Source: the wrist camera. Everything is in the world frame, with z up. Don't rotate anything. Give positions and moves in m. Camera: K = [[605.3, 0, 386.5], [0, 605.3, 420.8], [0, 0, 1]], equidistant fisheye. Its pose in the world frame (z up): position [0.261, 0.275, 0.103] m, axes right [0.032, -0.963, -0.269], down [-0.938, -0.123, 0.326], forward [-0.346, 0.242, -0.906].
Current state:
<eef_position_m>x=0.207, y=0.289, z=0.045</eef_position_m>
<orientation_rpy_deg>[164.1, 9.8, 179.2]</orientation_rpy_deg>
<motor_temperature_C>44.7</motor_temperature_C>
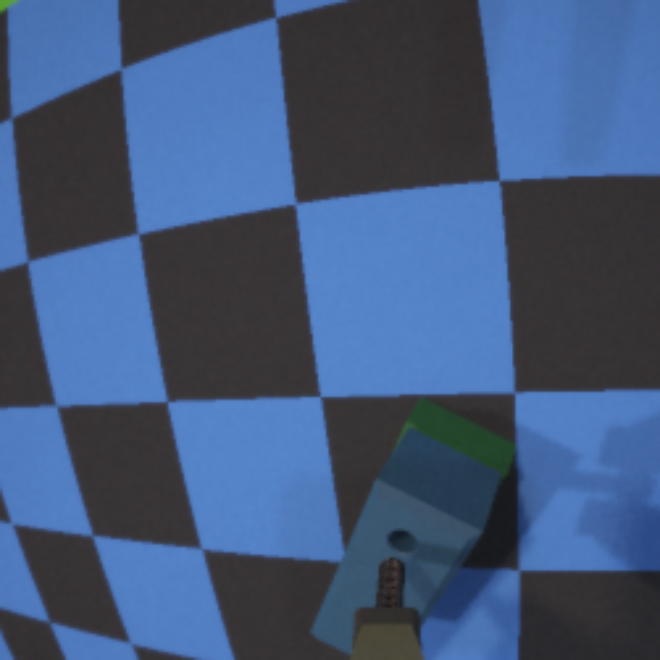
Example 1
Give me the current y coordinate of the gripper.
0.289 m
